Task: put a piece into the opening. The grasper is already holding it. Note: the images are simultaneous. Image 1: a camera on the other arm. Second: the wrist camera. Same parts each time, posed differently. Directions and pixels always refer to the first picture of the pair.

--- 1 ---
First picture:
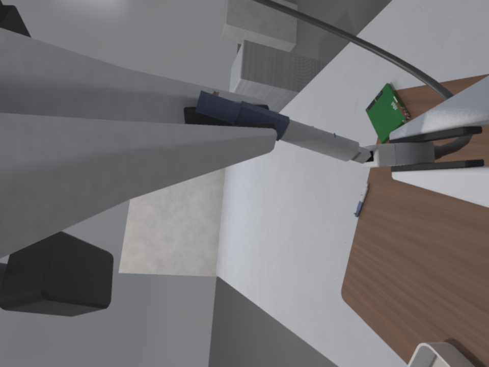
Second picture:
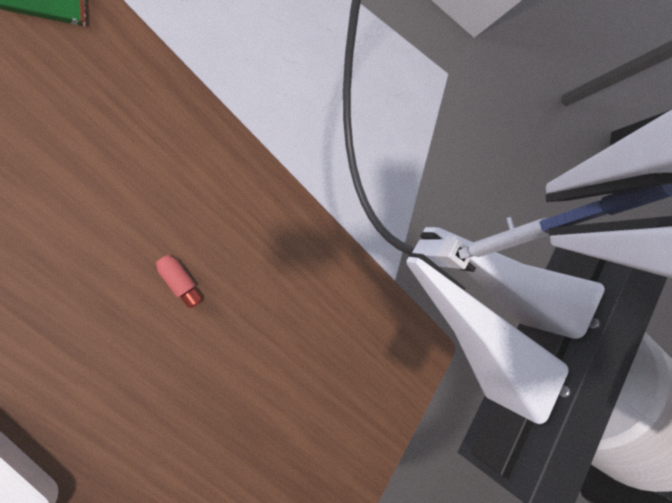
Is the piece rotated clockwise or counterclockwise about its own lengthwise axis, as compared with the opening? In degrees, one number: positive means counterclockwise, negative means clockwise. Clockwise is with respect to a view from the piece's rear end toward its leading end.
37
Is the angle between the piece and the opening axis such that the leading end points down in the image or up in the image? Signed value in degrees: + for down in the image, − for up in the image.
19
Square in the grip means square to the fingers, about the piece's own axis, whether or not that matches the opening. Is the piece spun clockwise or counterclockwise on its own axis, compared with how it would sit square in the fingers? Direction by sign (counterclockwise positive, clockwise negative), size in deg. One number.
-1
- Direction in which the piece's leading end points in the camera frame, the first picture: [0.94, 0.26, 0.23]
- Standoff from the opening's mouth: 0.9 mm

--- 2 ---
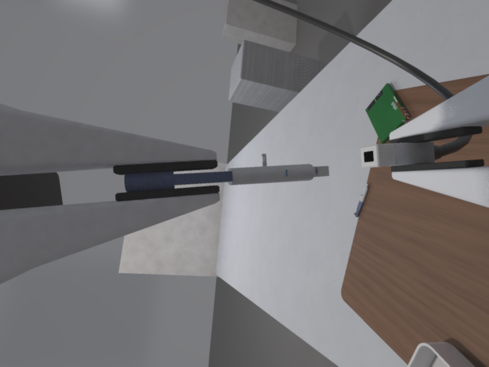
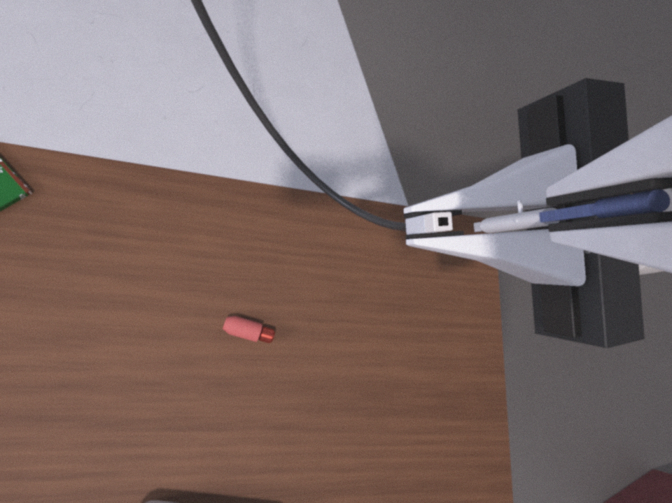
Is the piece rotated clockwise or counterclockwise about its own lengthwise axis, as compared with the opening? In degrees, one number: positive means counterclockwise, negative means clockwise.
1
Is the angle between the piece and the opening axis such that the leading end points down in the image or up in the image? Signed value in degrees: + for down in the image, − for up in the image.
1
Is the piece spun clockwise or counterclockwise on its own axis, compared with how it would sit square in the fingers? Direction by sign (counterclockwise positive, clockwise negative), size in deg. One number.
1
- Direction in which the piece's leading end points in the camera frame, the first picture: [0.96, -0.06, 0.26]
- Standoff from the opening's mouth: 18.5 mm

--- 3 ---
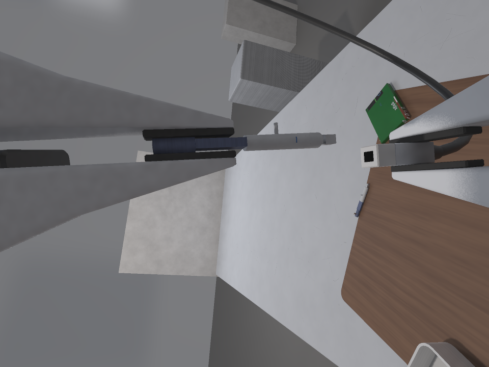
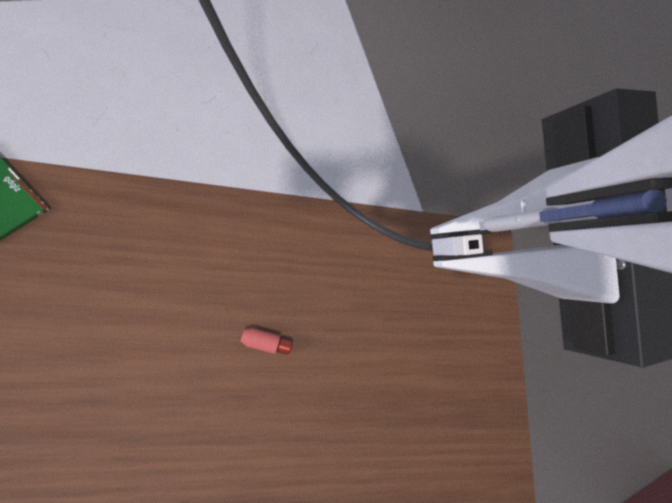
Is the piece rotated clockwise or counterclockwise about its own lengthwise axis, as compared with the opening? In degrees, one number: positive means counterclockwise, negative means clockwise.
0
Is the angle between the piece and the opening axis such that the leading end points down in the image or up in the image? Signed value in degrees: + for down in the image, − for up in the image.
0
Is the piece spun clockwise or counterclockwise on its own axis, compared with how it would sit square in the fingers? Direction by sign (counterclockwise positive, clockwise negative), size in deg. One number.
0
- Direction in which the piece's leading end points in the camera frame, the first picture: [0.97, -0.07, 0.21]
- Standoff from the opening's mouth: 11.5 mm
